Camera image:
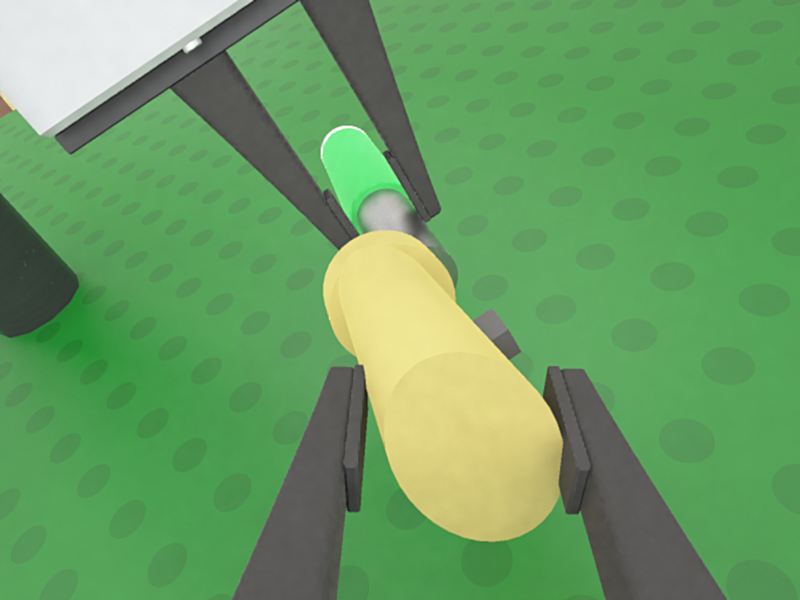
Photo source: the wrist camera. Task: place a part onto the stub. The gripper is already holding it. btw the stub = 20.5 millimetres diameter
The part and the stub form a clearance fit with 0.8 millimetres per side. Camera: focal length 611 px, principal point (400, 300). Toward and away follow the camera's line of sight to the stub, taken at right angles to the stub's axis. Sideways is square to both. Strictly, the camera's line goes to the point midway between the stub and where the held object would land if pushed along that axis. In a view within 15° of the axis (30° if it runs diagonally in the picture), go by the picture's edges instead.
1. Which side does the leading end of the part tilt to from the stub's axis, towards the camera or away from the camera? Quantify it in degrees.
Away, 5.6 degrees
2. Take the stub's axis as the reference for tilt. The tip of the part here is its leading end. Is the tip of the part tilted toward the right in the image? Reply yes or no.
no
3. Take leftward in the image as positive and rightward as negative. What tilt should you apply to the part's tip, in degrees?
-2.7°
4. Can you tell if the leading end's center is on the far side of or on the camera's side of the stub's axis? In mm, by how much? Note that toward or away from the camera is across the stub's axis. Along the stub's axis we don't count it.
Camera's side, 6 mm
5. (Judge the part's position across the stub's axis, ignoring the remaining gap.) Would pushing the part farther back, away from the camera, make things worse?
No
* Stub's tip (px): (423, 280)
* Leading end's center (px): (382, 288)
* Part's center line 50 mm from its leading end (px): (431, 372)
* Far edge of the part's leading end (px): (408, 334)
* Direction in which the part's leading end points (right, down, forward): [-0.22, -0.35, 0.91]
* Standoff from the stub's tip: 4 mm
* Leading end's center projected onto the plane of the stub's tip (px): (380, 281)
